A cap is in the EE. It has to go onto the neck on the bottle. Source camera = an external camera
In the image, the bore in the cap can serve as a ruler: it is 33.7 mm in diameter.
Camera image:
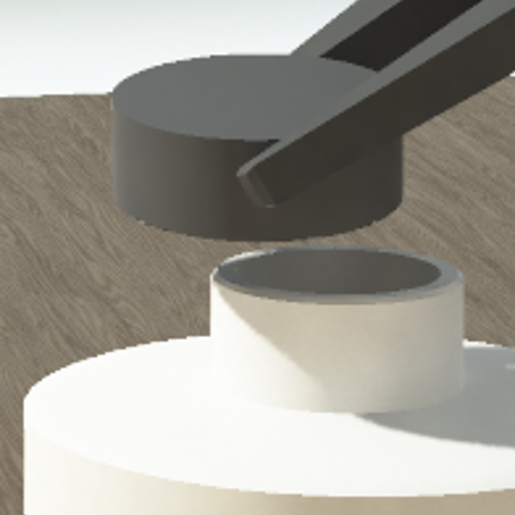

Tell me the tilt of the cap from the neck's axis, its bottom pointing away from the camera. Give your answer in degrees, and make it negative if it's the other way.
7
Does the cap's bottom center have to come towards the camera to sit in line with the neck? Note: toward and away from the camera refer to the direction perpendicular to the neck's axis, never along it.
No
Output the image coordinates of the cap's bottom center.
[256, 194]
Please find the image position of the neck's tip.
[337, 271]
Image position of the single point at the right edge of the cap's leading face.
[403, 195]
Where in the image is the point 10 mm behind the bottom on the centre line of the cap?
[256, 122]
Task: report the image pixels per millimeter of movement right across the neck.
7.8
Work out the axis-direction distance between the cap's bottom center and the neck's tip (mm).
10.8 mm
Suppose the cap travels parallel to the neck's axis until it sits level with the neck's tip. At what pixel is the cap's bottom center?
[257, 275]
